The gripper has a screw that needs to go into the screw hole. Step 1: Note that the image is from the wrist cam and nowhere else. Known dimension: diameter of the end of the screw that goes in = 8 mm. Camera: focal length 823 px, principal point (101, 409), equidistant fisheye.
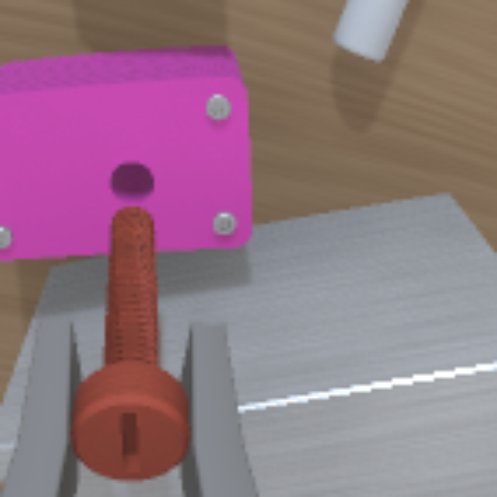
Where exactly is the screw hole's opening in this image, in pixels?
(132, 183)

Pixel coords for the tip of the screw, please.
(132, 224)

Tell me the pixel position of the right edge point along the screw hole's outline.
(154, 187)

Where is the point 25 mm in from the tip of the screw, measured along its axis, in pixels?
(132, 302)

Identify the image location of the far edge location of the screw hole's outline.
(128, 203)

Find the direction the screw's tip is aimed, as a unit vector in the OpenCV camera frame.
[0.03, -0.67, 0.74]

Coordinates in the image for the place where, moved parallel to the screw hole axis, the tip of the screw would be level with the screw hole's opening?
(137, 200)

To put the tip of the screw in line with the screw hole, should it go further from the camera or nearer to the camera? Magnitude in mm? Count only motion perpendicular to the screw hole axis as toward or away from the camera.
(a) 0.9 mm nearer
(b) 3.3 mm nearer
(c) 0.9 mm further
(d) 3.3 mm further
b

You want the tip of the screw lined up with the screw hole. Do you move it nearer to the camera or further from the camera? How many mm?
3.3 mm nearer

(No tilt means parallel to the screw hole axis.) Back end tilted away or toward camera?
away

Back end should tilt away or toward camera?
toward

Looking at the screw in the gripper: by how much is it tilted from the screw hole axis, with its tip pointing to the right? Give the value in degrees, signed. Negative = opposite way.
-5
